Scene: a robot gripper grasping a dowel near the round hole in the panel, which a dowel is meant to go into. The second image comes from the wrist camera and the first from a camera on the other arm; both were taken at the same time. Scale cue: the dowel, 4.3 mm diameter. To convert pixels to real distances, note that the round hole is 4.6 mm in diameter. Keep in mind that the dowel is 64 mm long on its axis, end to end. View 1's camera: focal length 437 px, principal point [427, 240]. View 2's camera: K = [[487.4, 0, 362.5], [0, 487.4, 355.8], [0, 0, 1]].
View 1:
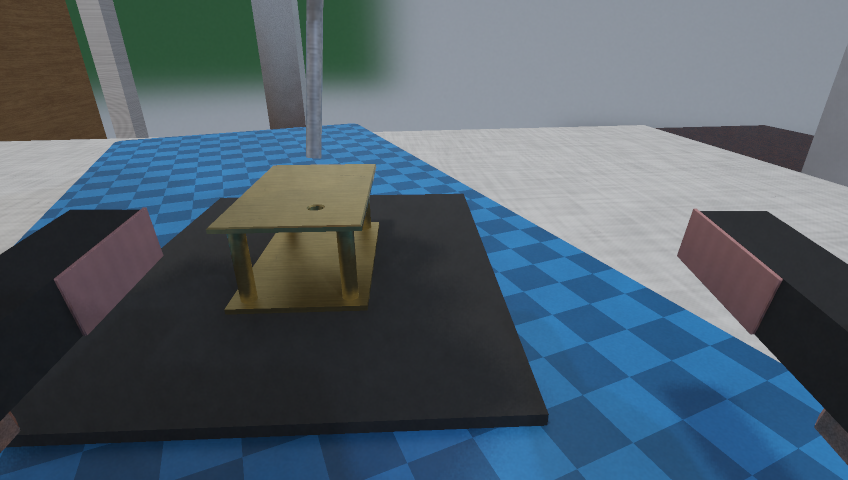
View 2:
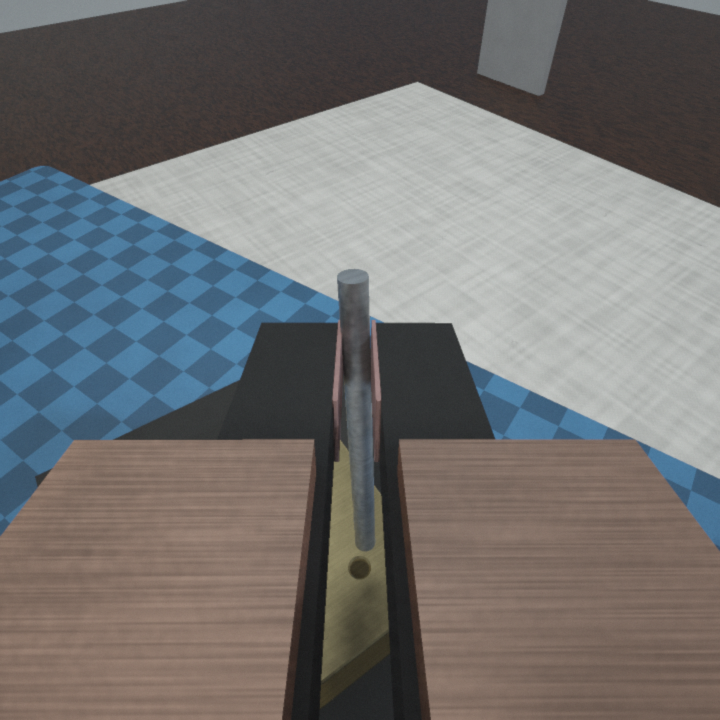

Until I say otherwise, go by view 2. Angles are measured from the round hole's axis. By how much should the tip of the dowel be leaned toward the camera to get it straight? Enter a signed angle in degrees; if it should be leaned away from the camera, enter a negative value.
-11°
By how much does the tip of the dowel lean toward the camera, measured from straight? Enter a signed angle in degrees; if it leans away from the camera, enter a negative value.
11°
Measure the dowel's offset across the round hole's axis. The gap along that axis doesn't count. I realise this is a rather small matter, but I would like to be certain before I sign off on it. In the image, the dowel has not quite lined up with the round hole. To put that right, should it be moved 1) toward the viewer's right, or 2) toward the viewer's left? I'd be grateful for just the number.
2
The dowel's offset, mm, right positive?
1.4 mm
